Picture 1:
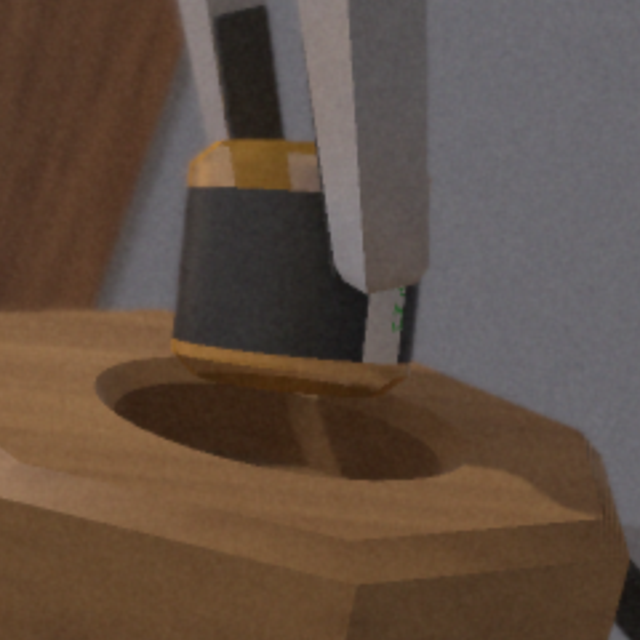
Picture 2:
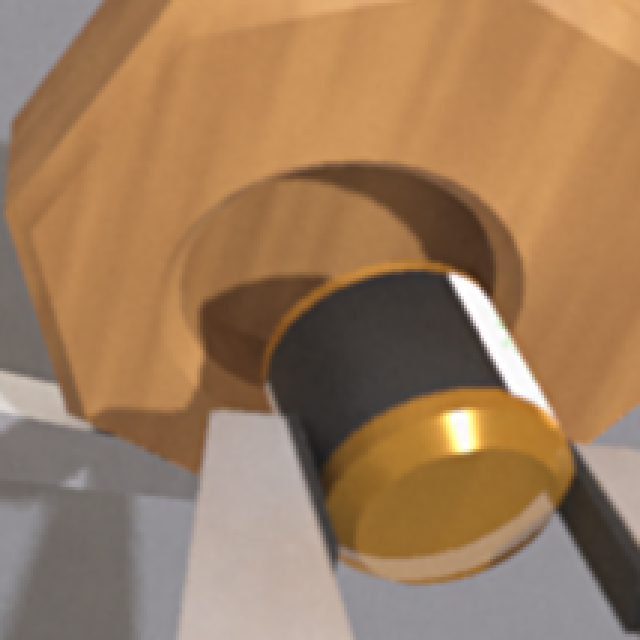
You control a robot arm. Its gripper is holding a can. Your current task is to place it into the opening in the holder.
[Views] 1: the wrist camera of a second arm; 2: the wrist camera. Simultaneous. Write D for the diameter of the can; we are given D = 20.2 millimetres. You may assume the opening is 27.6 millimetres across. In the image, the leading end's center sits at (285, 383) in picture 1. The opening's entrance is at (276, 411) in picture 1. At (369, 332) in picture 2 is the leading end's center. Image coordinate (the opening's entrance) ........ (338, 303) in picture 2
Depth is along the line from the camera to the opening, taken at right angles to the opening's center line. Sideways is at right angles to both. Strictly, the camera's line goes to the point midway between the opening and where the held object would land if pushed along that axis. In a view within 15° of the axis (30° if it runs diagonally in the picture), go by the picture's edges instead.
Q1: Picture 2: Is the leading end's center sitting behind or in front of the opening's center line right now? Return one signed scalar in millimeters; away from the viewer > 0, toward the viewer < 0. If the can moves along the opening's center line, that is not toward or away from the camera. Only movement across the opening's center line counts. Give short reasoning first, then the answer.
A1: Picture 2: leading end at (369, 332), opening at (338, 303)
Picture 1: leading end at (285, 383), opening at (276, 411)
Let g be the gap along the axis, d the offset away from picture 2's camera, and s the offset to the right in picture 2
s ≈ 2.1 mm
In picture 2 it looks 2.9 mm out along the axis: 0.68 g + 0.74 d - 0.01 s = 2.9
In picture 1 it looks 2.5 mm out along the axis: 0.96 g + 0.19 d + 0.21 s = 2.5
Solving: g = 1.7 mm, d = 2.4 mm
=> 2.4
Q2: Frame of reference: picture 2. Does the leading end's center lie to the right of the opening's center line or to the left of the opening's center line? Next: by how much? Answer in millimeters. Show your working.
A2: Leading end at (369, 332), opening at (338, 303)
Gap along the axis ≈ 1.7 mm
Pushed straight in, it lands at (366, 319)
Its miss has a component of 24.6 px to the right
Scale that way ≈ 11.62 px/mm
Offset = 24.6 / 11.62 = 2.1 mm
=> 2.1 mm right
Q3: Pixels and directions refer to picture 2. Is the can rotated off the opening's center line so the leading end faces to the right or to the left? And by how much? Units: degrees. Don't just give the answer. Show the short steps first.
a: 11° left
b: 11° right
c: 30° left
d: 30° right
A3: Leading end at (369, 332)
20 mm back along its center line: (452, 509)
If it were straight, that would be at (403, 508)
The difference has a component of 48.5 px to the right
At about 13.24 px/mm, that's 48.5 / 13.24 = 3.7 mm
Its back end leans asin(3.7 / 20) = 11° that way, so its leading end points to the left
=> a
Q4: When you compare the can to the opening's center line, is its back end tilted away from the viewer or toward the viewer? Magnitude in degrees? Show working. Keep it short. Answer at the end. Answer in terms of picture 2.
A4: If it were straight, the can would be seen about 44° from end-on
It's seen about 49° from end-on
Its back end leans 49 - 44 = 5° away from the viewer, so its leading end points toward the viewer
=> 5° away
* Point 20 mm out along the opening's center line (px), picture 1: (317, 186)
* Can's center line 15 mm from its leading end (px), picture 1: (302, 215)
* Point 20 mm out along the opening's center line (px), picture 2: (368, 474)
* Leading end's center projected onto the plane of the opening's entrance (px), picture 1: (282, 402)
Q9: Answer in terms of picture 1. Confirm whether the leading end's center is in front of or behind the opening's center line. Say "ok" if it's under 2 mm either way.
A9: Behind
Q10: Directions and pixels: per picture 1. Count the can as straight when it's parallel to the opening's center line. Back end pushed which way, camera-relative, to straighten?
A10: Toward the camera.
